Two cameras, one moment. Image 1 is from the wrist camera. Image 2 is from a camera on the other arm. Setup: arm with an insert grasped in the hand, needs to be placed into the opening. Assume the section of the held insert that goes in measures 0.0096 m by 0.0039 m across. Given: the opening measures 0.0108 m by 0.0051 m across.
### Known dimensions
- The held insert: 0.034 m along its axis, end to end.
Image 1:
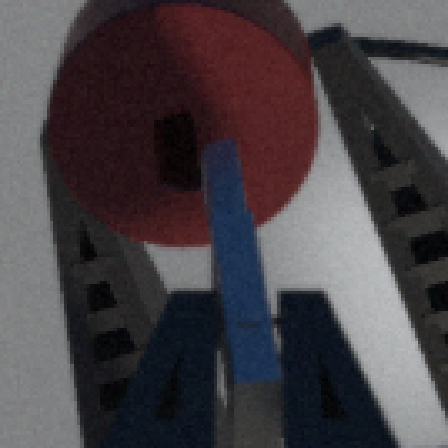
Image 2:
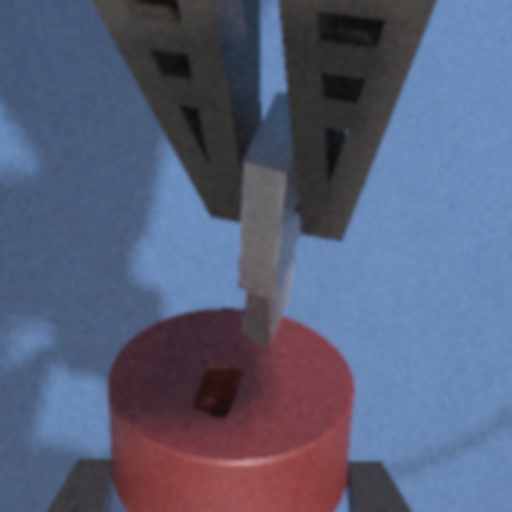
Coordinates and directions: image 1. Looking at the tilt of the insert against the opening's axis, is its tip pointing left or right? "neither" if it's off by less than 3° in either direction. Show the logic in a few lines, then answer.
Tip at (219, 167)
30 mm back along its center line: (253, 387)
If it were straight, that would be at (215, 315)
The difference has a component of 42.7 px right
At about 10.43 px/mm, that's 42.7 / 10.43 = 4.1 mm
Its rear end leans asin(4.1 / 30) = 8° that way, so its tip points left
So: Left

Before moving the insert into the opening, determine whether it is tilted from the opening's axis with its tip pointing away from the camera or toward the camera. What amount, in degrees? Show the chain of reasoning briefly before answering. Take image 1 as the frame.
Tip at (219, 167)
30 mm back along its center line: (253, 387)
If it were straight, that would be at (215, 315)
The difference has a component of 79.6 px away from the camera
At about 9.02 px/mm, that's 79.6 / 9.02 = 8.8 mm
Its rear end leans asin(8.8 / 30) = 17° that way, so its tip points toward the camera
So: 17° toward

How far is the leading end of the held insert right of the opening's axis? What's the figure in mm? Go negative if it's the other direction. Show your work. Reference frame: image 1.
Tip at (219, 167), opening at (176, 152)
Gap along the axis ≈ 10.8 mm
Pushed straight in, it lands at (220, 126)
Its miss has a component of 42.1 px right
Scale that way ≈ 8.23 px/mm
Offset = 42.1 / 8.23 = 5.1 mm
So: 5.1

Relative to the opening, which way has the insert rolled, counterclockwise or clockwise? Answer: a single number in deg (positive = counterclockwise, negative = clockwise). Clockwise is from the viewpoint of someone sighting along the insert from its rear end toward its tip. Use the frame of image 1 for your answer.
-6

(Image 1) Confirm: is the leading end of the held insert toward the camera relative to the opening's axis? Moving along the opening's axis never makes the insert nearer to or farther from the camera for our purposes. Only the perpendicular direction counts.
Yes

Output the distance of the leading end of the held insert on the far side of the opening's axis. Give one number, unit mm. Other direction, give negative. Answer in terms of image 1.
-3.8
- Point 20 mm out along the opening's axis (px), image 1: (169, 235)
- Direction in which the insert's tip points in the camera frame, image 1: [-0.10, -0.57, 0.82]
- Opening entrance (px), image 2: (217, 389)
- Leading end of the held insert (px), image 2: (266, 317)
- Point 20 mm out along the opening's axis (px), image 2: (218, 262)
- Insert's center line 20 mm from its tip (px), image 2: (274, 215)
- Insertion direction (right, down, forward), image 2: [0.01, 0.87, 0.50]
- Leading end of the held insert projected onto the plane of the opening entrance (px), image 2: (263, 383)

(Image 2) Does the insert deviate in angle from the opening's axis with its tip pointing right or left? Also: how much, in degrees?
1° left

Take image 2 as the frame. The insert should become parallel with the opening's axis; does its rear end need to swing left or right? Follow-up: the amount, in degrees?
1° left
